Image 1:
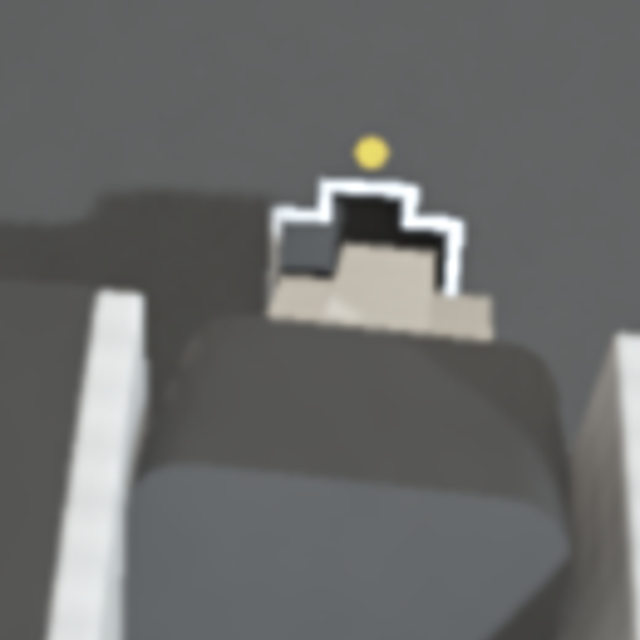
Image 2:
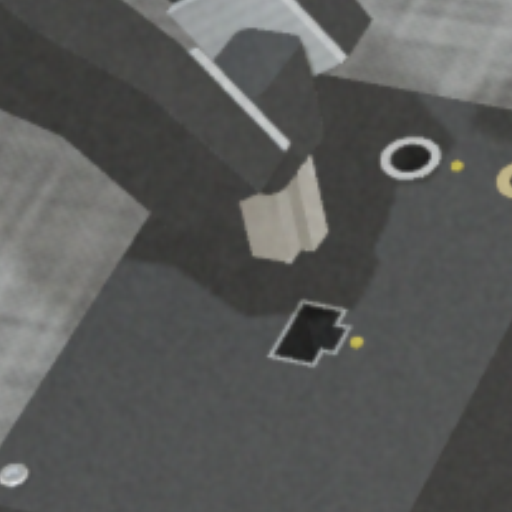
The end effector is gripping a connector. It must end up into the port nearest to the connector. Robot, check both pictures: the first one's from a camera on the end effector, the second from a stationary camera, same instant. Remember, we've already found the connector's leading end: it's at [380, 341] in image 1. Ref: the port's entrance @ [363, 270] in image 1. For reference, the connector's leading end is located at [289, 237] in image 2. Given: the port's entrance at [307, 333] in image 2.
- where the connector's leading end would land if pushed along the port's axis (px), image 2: [311, 334]
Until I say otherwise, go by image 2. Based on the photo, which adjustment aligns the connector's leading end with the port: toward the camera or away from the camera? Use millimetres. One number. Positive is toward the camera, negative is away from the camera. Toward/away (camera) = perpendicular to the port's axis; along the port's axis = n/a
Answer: 0
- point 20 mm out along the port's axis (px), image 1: [376, 346]
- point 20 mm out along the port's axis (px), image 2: [286, 243]
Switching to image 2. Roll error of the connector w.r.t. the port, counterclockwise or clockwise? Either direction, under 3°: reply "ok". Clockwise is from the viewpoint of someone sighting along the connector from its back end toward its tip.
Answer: ok
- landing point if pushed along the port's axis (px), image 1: [365, 260]
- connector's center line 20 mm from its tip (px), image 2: [264, 132]
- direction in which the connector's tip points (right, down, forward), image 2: [0.06, 0.75, 0.66]
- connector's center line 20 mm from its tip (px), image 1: [359, 480]
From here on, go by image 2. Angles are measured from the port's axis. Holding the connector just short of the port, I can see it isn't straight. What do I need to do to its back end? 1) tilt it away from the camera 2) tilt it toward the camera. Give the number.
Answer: 2
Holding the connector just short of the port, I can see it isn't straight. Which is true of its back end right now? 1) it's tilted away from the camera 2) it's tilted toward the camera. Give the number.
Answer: 1
